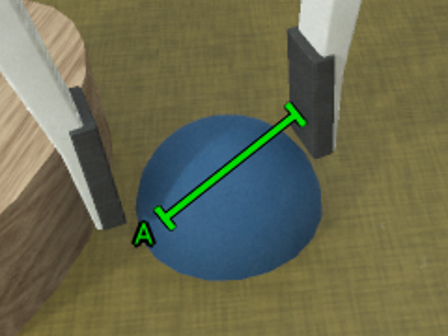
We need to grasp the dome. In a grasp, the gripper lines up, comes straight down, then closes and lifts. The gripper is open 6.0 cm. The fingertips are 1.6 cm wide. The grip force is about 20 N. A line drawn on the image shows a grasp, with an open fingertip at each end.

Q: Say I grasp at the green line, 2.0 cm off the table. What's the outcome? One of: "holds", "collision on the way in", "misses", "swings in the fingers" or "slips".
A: slips
